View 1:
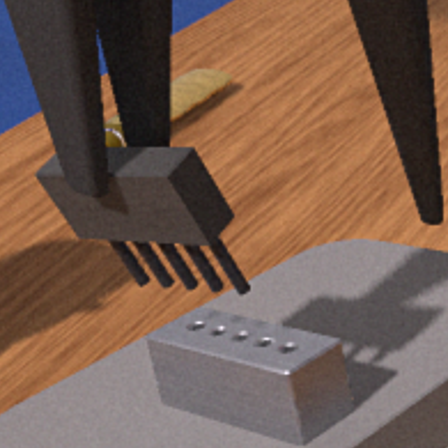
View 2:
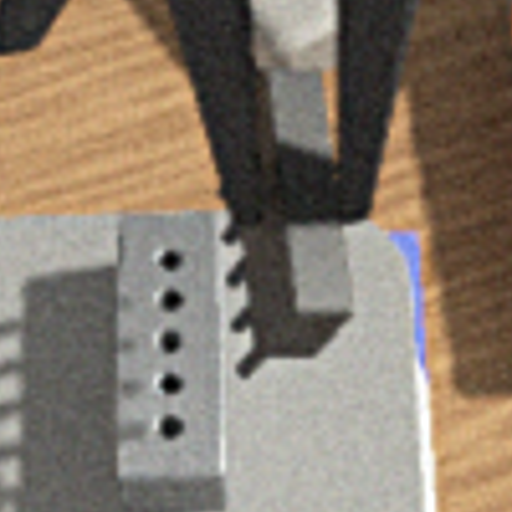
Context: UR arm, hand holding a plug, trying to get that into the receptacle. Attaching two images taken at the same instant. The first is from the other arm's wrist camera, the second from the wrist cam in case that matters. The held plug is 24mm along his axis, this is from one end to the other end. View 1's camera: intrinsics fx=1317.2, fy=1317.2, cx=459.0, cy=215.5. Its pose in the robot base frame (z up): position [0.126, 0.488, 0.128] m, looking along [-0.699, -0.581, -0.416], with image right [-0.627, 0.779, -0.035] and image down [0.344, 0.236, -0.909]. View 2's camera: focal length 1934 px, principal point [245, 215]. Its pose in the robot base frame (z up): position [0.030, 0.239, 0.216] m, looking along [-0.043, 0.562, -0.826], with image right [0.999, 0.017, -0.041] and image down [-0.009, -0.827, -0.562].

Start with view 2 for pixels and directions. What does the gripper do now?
Tilt the plug's tail end 20.3° left and 4.1° away from the camera, pivoting on its leading end. Roll it 5.5° clockwise, as seen from its tail end. Move the plug 8 mm left and 1 mm toward the camera. Then slide it straight in.
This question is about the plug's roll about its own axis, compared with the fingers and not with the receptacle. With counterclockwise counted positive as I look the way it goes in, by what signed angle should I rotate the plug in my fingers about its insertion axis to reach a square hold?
-5.3°
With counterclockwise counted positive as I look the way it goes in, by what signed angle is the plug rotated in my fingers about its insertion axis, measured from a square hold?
5.3°
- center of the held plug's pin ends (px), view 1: [192, 286]
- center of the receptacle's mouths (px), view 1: [240, 336]
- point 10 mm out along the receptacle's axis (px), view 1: [227, 276]
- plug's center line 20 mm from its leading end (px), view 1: [123, 180]
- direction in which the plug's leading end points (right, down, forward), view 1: [0.36, 0.75, 0.56]
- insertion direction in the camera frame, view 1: [0.13, 0.93, 0.34]
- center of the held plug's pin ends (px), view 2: [234, 280]
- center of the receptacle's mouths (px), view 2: [169, 340]
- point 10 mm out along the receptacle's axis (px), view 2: [162, 303]
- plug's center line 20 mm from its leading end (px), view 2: [297, 202]
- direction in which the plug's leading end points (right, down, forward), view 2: [-0.32, 0.42, 0.85]
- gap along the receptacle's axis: 12 mm
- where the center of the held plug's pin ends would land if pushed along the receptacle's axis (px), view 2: [238, 326]
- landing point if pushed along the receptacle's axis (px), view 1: [209, 360]
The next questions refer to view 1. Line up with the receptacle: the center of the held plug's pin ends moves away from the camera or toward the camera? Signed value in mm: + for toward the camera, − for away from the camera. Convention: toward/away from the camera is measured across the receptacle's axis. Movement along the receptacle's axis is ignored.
-6
